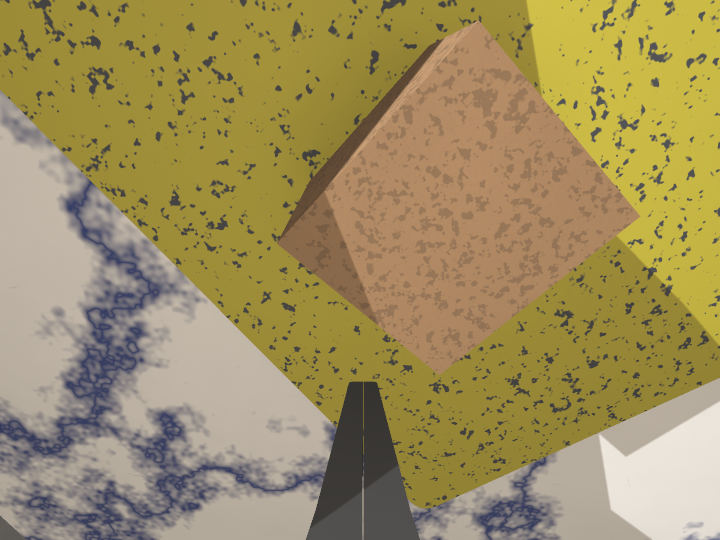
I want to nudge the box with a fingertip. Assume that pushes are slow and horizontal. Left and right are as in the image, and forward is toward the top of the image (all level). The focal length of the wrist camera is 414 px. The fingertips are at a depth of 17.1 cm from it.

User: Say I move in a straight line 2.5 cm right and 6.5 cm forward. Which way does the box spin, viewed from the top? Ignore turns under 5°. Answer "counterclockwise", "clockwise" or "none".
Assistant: counterclockwise

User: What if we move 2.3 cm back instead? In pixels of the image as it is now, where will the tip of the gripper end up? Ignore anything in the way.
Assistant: [362, 431]

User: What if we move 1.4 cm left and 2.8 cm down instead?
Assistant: [333, 349]

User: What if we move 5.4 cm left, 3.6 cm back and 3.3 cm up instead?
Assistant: [221, 523]

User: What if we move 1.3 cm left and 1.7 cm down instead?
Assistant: [333, 364]

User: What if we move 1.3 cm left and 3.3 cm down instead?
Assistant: [337, 343]

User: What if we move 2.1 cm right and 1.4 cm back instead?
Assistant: [411, 416]
